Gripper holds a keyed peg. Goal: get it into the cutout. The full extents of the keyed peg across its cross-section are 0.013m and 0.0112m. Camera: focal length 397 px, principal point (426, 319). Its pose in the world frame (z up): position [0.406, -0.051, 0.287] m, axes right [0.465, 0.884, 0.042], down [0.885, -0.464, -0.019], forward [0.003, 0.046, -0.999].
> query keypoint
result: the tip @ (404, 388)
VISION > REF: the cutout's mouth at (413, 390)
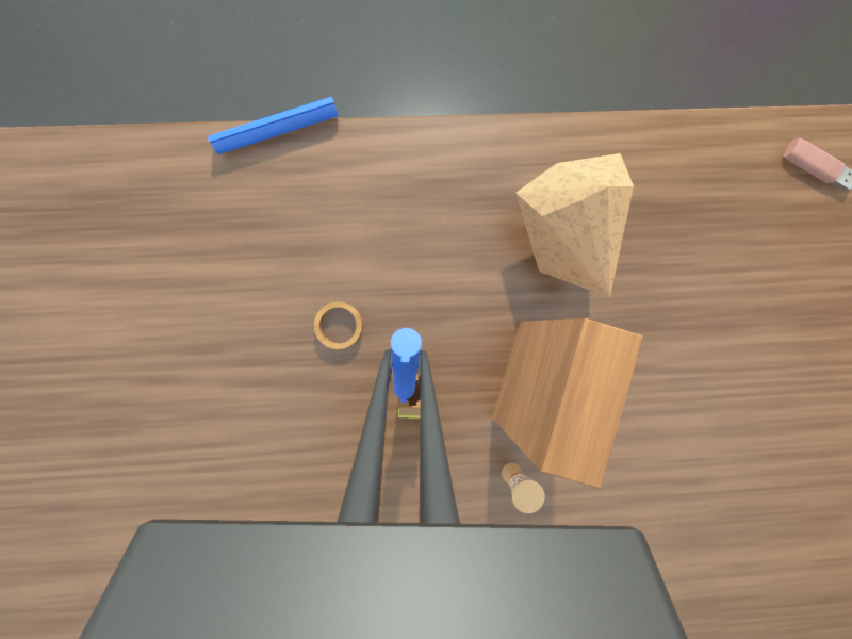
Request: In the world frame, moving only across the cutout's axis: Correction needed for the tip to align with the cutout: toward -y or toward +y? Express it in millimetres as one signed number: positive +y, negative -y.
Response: 4
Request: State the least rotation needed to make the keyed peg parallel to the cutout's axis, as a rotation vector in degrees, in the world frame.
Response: [0, 0, 0]
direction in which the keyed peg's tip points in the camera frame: [-0.06, 0.38, 0.92]
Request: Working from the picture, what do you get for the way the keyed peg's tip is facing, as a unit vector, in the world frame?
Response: [0.31, -0.19, -0.93]
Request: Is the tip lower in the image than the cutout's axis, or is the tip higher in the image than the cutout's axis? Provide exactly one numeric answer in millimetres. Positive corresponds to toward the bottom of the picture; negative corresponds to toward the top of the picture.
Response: 0
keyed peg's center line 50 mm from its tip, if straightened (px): (404, 364)
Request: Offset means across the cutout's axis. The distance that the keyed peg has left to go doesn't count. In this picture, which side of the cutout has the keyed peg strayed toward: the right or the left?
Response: It has strayed toward the left.
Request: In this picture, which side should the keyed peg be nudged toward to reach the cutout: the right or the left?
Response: It should be nudged toward the right.
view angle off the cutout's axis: 12°
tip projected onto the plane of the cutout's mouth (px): (404, 390)
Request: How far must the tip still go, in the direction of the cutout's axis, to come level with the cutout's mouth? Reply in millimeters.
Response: Can't tell exactly from nearly end-on: roughly 0 to 18 mm. A look from the side would settle it.
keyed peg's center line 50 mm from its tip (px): (405, 363)
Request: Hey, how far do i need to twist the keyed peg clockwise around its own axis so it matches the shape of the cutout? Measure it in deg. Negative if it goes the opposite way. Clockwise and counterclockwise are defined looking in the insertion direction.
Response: -1
